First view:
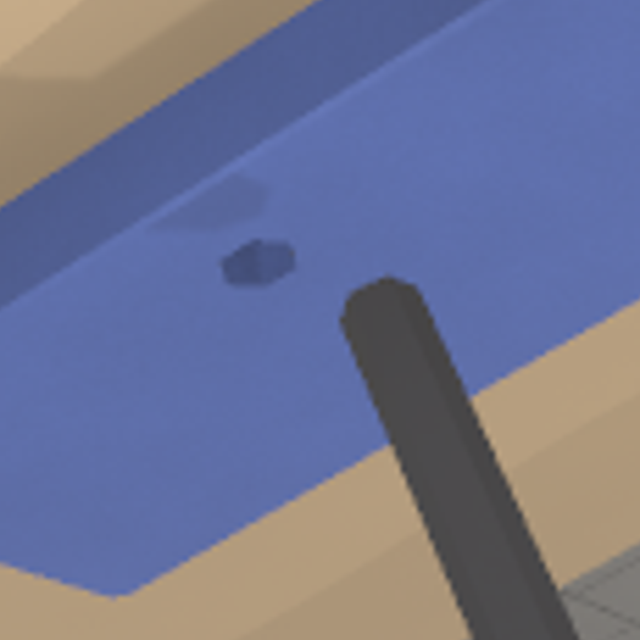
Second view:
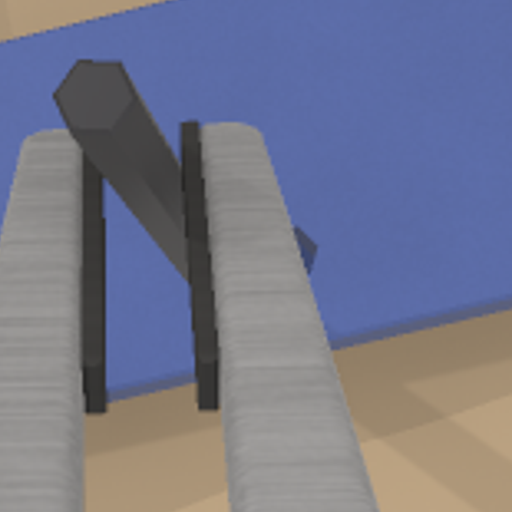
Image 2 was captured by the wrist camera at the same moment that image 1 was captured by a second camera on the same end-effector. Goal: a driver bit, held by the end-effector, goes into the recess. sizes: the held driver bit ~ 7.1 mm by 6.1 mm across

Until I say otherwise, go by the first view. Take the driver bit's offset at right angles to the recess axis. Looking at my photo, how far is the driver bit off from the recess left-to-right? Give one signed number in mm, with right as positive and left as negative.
+8.6 mm

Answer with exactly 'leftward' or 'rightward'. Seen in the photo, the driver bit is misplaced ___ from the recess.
rightward

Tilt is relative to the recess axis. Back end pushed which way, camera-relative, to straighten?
Away from the camera.

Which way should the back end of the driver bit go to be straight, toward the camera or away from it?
Away from the camera, by 2°.

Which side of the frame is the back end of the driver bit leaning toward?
Right

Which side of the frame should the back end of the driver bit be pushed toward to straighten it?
Left

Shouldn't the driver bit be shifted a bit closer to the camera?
No

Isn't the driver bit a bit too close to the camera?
Yes

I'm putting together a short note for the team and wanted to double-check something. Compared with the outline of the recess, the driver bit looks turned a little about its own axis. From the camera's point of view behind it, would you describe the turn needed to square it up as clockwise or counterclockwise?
Counterclockwise
